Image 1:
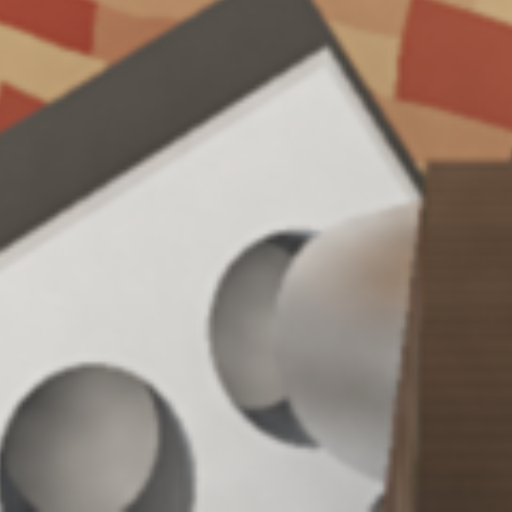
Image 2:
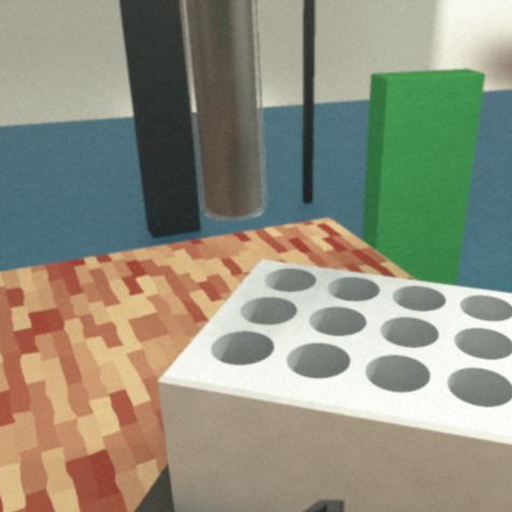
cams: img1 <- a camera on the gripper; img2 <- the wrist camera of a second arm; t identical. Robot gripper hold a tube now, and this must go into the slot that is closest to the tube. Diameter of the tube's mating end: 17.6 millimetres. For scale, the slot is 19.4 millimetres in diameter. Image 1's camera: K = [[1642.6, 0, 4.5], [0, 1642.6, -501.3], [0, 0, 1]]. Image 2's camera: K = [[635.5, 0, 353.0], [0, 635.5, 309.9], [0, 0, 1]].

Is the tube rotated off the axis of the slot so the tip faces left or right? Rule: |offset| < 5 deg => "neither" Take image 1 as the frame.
neither
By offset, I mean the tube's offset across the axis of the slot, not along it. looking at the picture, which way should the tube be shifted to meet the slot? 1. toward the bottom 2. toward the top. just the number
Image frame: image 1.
1
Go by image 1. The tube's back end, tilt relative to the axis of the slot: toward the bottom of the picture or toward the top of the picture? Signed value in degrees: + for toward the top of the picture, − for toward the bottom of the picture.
1
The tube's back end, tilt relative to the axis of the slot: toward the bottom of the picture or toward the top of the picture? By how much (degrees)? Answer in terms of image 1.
up, 1 deg
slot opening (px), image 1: x=306, y=335
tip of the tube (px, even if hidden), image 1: x=390, y=343
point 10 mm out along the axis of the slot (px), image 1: x=323, y=340
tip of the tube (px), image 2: x=234, y=210
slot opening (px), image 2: x=242, y=347
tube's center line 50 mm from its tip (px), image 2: x=219, y=5
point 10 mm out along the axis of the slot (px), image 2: x=241, y=319
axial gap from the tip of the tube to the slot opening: 45 mm
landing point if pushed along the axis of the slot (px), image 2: x=241, y=349
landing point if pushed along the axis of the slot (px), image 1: x=296, y=323
